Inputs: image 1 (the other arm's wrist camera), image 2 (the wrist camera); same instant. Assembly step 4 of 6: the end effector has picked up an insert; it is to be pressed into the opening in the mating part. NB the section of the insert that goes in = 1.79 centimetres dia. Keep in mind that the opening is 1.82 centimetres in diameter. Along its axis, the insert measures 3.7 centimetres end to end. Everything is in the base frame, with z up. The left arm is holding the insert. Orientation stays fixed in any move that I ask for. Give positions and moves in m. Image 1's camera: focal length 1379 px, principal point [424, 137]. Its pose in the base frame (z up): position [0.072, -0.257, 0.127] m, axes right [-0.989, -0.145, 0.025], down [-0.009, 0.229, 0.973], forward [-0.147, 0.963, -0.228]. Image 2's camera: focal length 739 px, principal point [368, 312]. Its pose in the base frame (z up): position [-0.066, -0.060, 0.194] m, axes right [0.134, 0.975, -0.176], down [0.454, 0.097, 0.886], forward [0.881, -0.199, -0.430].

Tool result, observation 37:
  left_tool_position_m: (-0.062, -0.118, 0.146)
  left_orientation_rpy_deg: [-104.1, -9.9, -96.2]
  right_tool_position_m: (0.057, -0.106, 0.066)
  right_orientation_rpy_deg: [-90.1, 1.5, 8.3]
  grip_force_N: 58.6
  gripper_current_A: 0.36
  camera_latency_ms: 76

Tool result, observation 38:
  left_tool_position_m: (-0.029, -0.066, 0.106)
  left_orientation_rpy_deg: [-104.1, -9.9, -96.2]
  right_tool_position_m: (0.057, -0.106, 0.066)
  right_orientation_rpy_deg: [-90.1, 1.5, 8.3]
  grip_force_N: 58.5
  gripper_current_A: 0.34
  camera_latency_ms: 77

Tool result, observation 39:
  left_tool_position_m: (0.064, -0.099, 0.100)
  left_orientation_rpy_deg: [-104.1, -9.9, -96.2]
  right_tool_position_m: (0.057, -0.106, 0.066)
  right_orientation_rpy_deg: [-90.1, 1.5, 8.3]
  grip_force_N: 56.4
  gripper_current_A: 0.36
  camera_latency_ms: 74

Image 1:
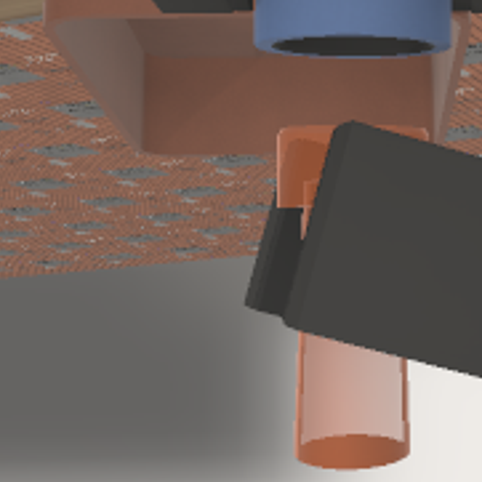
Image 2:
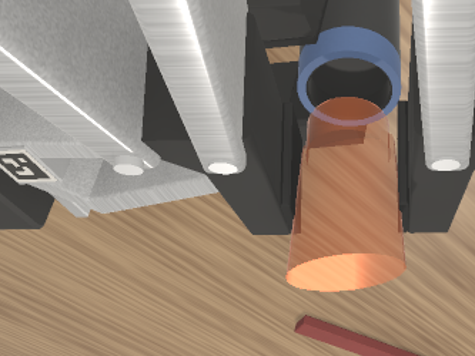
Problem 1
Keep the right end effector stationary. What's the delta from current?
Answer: (0.000, 0.000, 0.000)
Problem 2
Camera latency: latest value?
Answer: 74 ms
